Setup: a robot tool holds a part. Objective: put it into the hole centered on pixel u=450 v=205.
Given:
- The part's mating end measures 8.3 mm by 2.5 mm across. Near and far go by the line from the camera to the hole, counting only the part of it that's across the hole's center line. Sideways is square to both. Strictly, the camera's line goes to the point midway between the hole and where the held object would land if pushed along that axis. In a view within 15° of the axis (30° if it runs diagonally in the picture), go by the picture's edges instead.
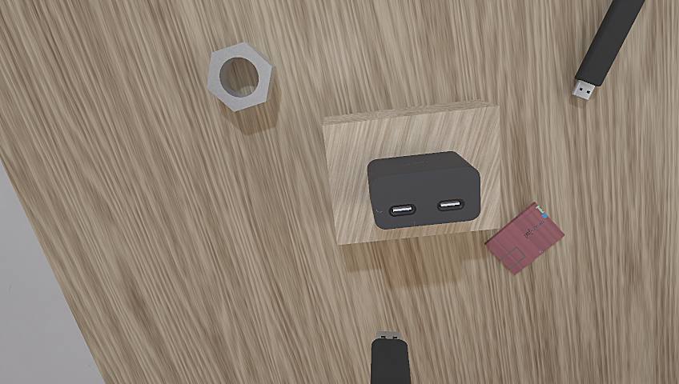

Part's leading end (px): [388, 334]
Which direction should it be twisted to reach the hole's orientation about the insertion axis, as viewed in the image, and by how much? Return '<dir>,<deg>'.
counterclockwise,6
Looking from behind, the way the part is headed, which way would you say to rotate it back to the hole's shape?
Counterclockwise.
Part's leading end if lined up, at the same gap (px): [474, 237]
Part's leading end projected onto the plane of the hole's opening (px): [380, 288]
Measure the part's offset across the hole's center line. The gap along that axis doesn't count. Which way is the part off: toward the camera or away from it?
Away from the camera, 22 mm.
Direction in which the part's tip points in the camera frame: [0.08, -0.31, 0.95]
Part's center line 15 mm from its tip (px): [389, 366]
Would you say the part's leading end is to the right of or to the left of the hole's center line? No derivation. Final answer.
Left
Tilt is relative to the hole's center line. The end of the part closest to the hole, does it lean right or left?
It leans right.
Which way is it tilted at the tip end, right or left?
right
